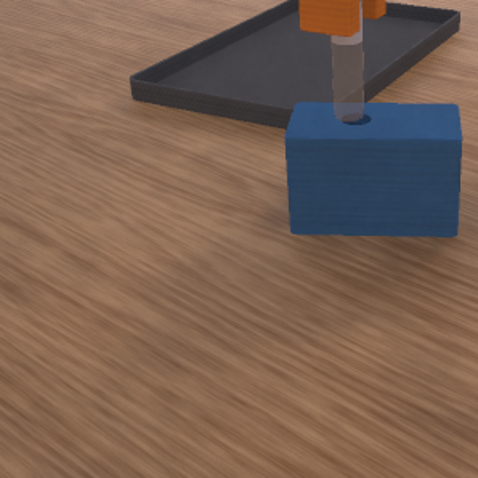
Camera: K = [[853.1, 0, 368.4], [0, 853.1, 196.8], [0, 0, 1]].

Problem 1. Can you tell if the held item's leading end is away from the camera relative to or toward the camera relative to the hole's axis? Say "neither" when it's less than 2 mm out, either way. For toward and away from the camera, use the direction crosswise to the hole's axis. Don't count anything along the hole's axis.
Toward
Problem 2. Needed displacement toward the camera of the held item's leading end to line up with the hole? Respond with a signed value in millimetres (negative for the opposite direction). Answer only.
-40.9
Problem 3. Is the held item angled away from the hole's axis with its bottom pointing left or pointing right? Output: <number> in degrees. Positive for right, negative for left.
0
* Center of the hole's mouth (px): (355, 119)
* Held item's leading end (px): (349, 116)
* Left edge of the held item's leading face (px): (335, 116)
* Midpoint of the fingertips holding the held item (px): (344, 21)
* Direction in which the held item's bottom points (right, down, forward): [0.02, 0.87, 0.48]
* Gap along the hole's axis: 18.6 mm
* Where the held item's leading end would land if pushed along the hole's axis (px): (350, 154)
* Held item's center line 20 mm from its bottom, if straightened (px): (348, 73)
